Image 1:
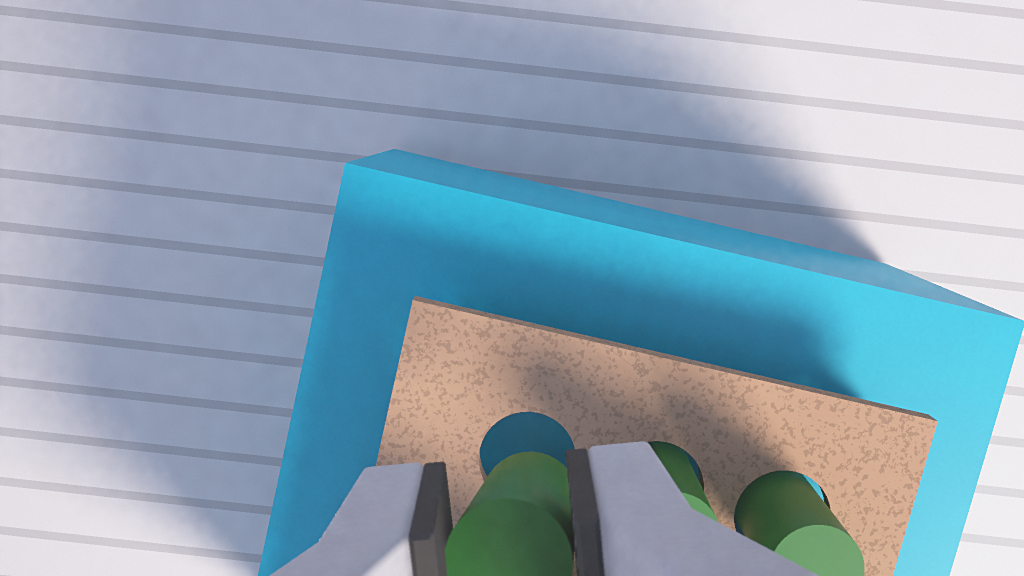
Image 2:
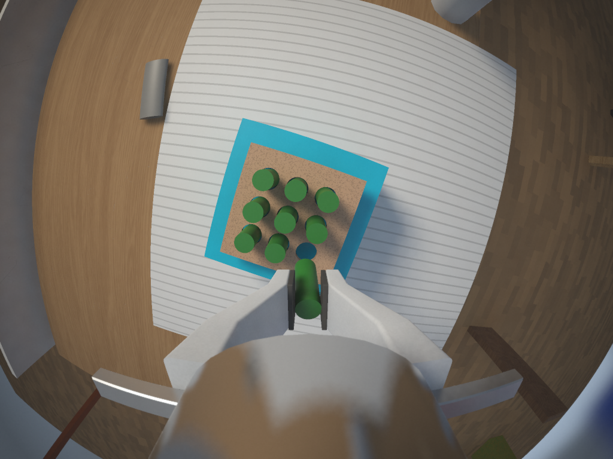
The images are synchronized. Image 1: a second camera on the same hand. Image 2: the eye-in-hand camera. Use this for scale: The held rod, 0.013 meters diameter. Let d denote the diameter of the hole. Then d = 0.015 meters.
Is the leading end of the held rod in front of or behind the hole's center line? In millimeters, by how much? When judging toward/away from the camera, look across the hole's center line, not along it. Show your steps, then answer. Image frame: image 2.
Image 2: leading end at (305, 267), hole at (306, 252)
Image 1: leading end at (530, 500), hole at (527, 459)
Let g be the gap along the axis, d the offset away from image 2's camera, and s the offset to the right in image 2
s ≈ -0.4 mm
In image 2 it looks 9.4 mm out along the axis: 0.31 g + 0.95 d = 9.4
In image 1 it looks 5.4 mm out along the axis: 0.28 g - 0.96 d + 0.06 s = 5.4
Solving: g = 25.2 mm, d = 1.7 mm
=> 1.7 mm behind

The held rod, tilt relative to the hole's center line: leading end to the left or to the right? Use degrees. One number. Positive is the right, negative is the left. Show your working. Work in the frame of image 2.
Leading end at (305, 267)
30 mm back along its center line: (307, 297)
If it were straight, that would be at (304, 289)
The difference has a component of 3.0 px to the right
At about 1.97 px/mm, that's 3.0 / 1.97 = 1.5 mm
Its rear end leans asin(1.5 / 30) = 3° that way, so its leading end points to the left
=> -3

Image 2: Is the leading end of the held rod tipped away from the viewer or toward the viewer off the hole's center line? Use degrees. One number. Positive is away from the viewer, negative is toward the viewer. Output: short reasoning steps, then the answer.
If it were straight, the held rod would be seen about 22° from end-on
It's seen about 31° from end-on
Its rear end leans 31 - 22 = 9° away from the viewer, so its leading end points toward the viewer
=> -9
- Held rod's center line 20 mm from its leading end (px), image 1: (520, 527)
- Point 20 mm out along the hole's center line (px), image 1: (528, 500)
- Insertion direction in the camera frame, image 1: [0.01, -0.14, 0.99]
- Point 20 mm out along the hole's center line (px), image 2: (306, 262)
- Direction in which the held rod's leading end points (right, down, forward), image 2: [-0.04, -0.40, 0.91]
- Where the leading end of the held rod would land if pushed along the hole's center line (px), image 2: (305, 254)
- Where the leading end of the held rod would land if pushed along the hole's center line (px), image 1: (529, 448)
